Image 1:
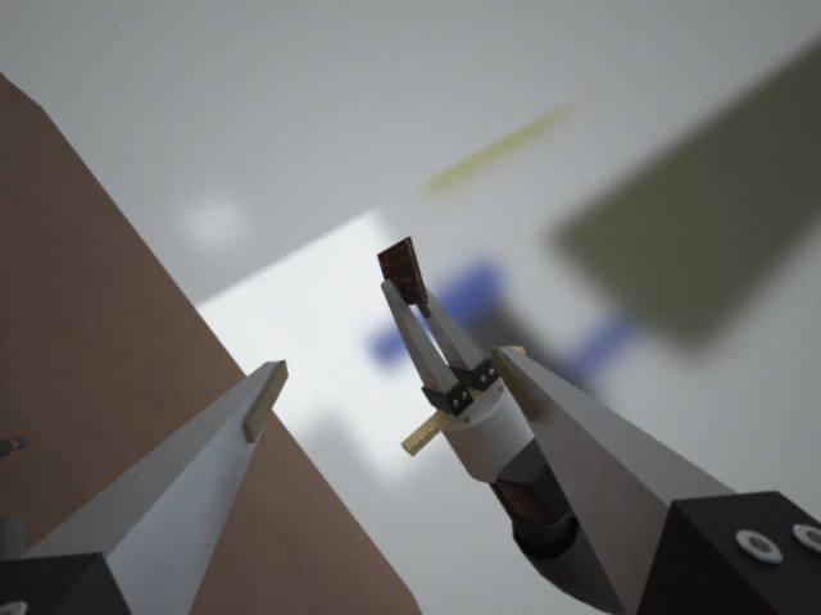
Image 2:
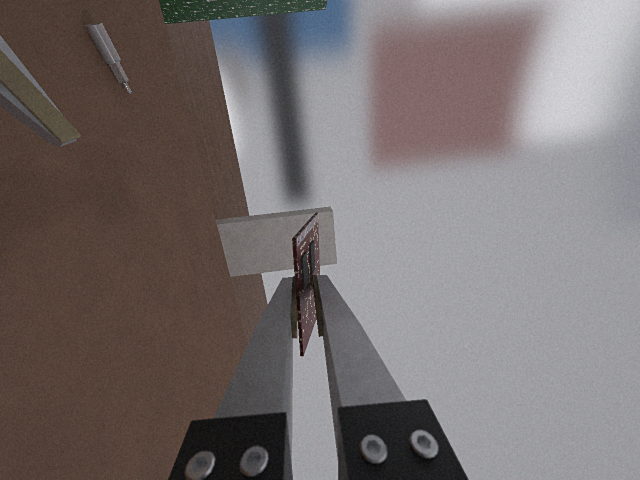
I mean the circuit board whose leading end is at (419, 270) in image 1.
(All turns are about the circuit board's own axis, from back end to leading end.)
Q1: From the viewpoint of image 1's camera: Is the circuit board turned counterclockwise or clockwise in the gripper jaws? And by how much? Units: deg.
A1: clockwise, 16 deg
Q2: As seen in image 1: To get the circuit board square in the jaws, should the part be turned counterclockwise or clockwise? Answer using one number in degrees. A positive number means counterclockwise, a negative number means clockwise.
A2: +16
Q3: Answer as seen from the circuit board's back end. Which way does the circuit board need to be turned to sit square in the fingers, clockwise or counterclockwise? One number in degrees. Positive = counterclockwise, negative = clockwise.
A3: -16
